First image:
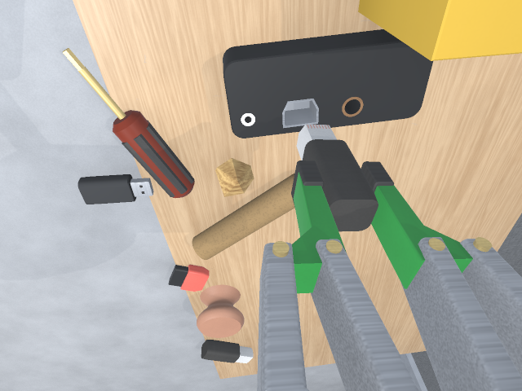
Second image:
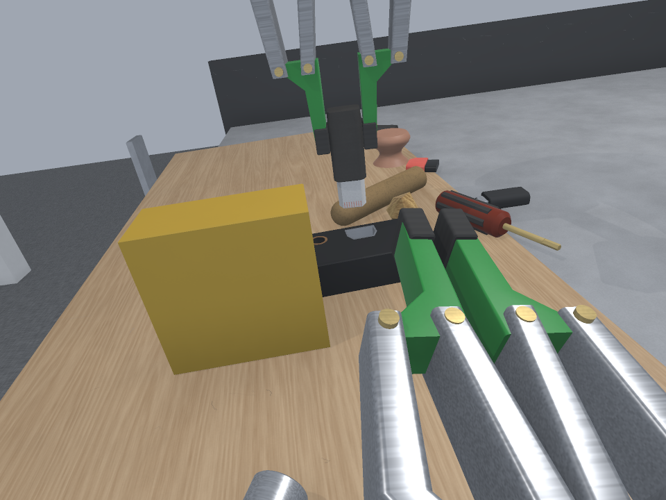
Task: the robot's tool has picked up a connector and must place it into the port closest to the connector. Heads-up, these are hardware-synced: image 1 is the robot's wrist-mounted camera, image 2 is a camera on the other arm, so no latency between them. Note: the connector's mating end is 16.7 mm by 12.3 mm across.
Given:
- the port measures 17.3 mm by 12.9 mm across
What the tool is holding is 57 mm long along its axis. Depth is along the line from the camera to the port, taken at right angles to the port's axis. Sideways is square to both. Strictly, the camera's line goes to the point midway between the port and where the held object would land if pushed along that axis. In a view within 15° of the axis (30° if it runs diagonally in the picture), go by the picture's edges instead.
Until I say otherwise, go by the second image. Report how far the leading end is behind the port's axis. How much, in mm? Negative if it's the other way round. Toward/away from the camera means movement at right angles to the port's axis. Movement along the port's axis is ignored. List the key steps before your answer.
The second image: leading end at [352, 203], port at [361, 232]
The first image: leading end at [314, 135], port at [300, 113]
Let g be the gap along the axis, d the offset away from the second image's camera, and s the offset to the right in the second image
s ≈ -3.7 mm
In the second image it looks 18.4 mm out along the axis: 0.89 g + 0.45 d = 18.4
In the first image it looks 12.7 mm out along the axis: 0.49 g + 0.76 d - 0.44 s = 12.7
Solving: g = 19.7 mm, d = 1.8 mm
=> 1.8

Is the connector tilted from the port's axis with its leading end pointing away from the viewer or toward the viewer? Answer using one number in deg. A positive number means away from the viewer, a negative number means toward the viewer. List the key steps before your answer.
If it were straight, the connector would be seen about 67° from end-on
It's seen about 67° from end-on
Its tail end leans 67 - 67 = 0°
=> 0

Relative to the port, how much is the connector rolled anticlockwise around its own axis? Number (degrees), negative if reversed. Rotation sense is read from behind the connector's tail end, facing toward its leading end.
-9
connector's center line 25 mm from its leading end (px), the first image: [327, 164]
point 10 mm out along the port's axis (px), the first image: [304, 122]
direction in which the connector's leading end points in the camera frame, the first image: [-0.10, -0.65, 0.76]
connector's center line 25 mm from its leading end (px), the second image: [348, 164]
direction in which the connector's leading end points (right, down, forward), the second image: [0.12, 0.86, 0.49]
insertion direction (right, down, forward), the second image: [0.12, 0.86, 0.49]
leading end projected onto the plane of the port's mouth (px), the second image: [355, 231]
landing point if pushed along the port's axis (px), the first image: [306, 117]

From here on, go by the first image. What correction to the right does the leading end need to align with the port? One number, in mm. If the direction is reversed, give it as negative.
-2.1

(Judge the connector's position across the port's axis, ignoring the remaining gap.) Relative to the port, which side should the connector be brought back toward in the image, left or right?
Left
